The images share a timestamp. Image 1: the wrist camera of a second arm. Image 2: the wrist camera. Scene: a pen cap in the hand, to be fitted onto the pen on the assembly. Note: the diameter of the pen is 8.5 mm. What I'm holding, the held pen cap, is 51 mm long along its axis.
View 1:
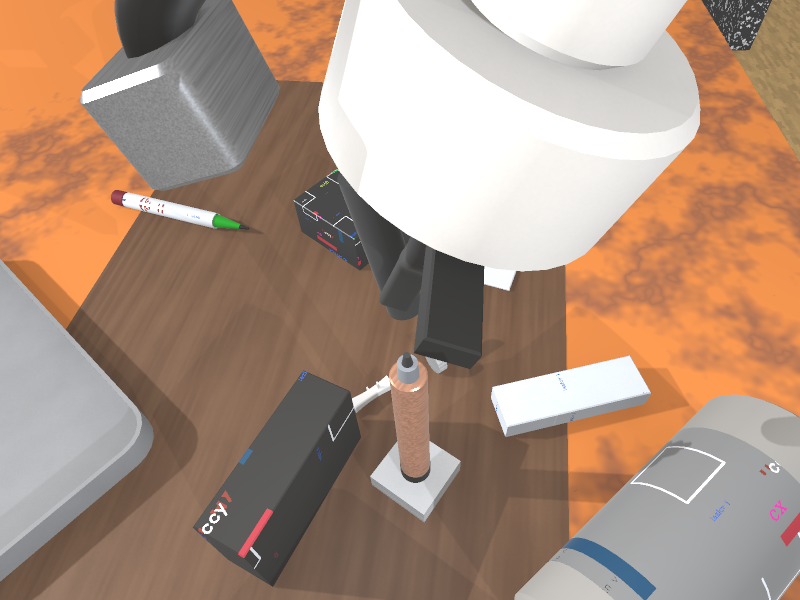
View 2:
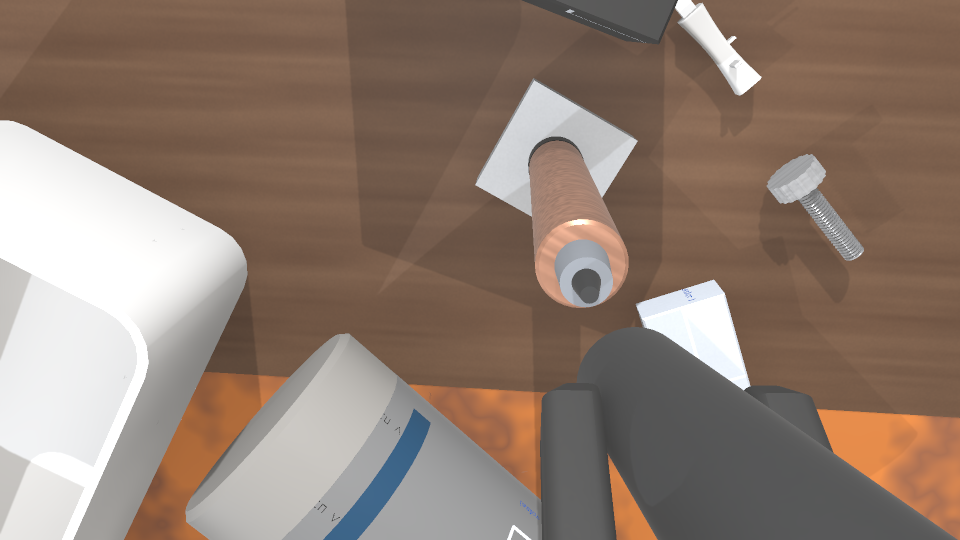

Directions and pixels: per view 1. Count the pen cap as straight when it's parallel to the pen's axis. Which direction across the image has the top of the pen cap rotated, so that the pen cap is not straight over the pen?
Left

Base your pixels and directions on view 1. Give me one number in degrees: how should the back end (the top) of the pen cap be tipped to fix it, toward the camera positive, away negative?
+7.2°

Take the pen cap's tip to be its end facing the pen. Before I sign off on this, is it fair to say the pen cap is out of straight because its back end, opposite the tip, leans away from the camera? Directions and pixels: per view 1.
Yes

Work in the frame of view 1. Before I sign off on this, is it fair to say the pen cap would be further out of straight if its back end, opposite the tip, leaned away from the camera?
Yes

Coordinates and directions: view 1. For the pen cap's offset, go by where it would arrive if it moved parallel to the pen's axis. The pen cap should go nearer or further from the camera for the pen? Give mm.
Nearer, 2.2 mm.

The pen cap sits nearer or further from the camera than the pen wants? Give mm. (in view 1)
Further, 2.2 mm.

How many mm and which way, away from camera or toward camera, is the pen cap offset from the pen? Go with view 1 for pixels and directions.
2.2 mm away from the camera.

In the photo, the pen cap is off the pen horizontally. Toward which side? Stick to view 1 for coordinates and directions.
The right side

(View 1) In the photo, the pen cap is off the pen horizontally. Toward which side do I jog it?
The left side
